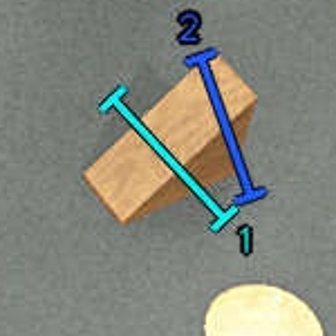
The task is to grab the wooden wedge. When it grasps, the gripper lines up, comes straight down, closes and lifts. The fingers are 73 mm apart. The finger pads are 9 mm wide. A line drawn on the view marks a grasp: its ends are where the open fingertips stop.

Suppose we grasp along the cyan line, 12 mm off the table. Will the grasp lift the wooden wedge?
Yes.
